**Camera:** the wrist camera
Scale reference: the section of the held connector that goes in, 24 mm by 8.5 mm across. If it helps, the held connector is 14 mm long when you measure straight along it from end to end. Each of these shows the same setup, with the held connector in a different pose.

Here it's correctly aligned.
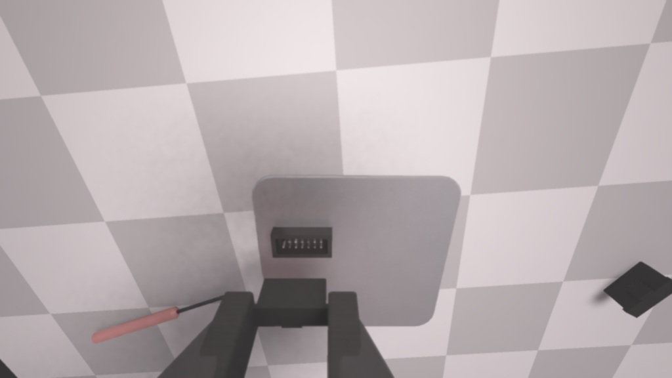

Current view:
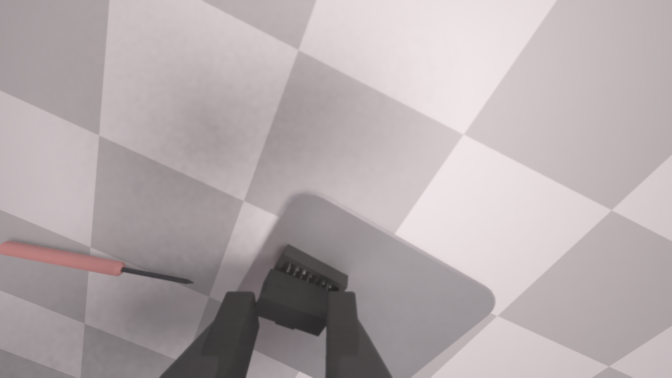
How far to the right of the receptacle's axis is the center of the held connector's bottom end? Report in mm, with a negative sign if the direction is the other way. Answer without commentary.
-4.3
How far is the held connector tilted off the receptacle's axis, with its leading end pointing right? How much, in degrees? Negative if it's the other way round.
-7
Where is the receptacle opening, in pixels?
(308, 281)
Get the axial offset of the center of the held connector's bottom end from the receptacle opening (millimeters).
2.9 mm

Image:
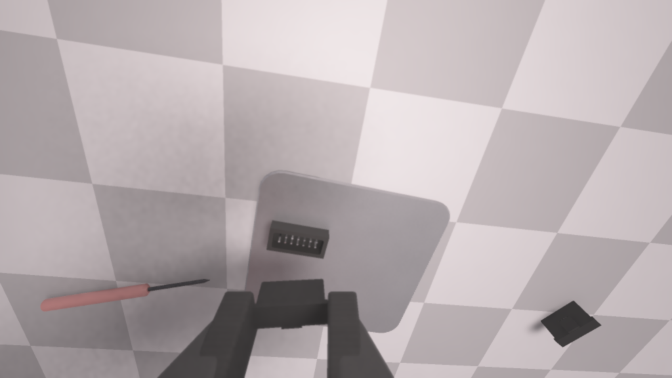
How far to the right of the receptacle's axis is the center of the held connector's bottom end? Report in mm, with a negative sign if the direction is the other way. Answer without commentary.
+0.1
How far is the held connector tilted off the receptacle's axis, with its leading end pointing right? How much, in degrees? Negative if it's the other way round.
-1
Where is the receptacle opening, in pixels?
(297, 244)
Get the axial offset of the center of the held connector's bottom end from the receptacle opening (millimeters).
28.5 mm

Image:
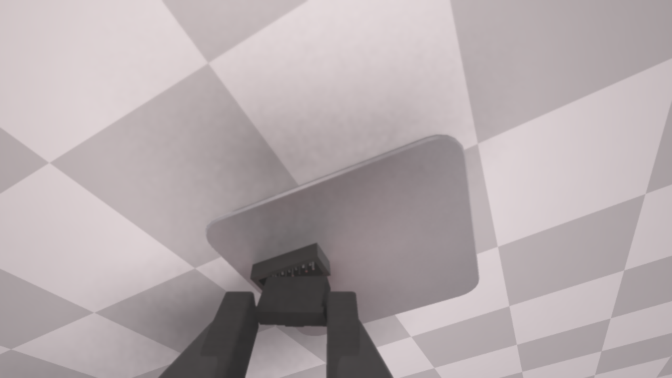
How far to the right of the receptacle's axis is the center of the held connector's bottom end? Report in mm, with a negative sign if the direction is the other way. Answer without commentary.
+3.2
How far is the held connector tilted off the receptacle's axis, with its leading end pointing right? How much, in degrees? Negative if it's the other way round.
+12
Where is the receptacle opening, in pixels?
(291, 277)
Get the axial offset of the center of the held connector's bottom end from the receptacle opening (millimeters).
2.7 mm

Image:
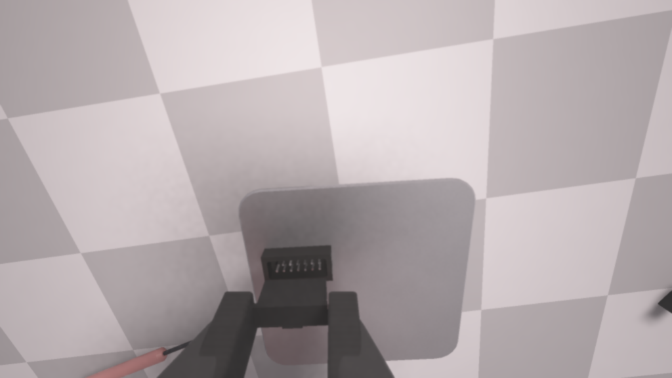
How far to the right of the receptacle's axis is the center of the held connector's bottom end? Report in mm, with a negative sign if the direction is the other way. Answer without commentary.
+0.9
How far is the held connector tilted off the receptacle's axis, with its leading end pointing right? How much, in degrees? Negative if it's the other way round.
0
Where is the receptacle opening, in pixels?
(297, 269)
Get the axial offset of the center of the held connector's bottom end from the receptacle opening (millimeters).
7.1 mm

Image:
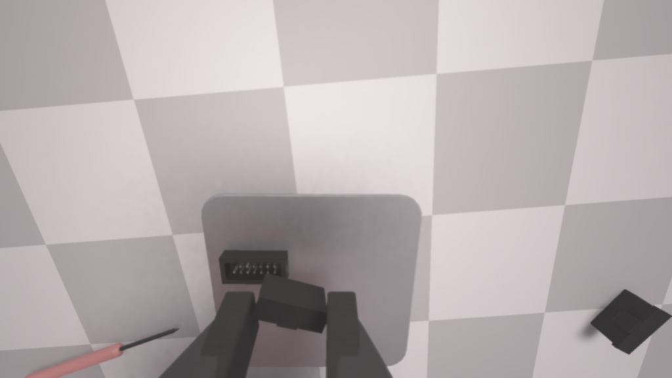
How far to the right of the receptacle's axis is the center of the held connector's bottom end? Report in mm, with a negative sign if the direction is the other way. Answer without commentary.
+17.6
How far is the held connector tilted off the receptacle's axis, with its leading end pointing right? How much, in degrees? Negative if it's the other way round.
-6
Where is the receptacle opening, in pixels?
(253, 271)
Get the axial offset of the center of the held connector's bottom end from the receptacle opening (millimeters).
12.7 mm

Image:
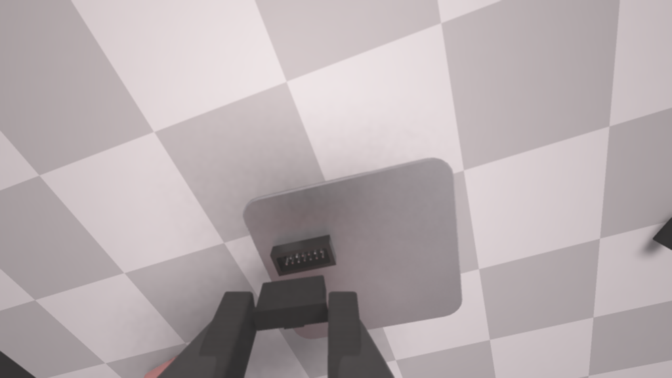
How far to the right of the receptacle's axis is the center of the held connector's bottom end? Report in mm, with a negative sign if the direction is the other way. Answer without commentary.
-1.9
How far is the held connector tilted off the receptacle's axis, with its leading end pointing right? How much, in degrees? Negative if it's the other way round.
-1
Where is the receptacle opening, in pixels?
(303, 260)
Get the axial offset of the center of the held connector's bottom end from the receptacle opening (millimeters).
21.4 mm

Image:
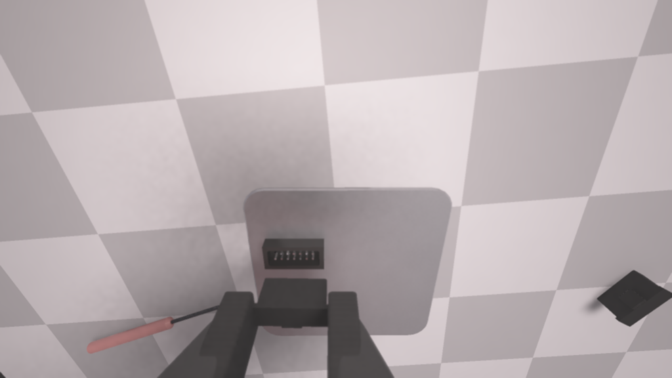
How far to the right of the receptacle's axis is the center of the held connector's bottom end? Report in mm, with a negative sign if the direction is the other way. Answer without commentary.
+3.1
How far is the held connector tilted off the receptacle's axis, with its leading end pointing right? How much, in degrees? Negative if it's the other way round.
+1
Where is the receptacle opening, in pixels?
(293, 258)
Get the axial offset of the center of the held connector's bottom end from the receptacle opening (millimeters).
22.7 mm
